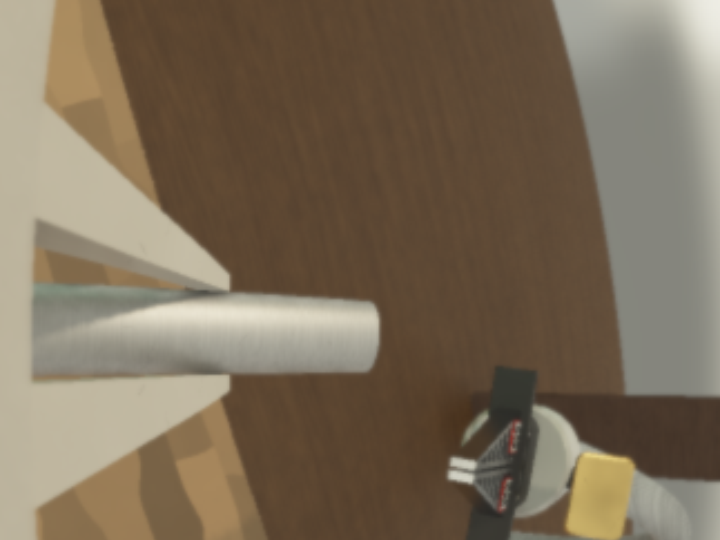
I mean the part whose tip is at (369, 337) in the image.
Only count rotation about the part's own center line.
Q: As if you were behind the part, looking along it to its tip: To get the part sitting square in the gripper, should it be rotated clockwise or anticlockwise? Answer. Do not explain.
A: anticlockwise
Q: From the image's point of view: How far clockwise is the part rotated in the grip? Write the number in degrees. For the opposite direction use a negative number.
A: 7
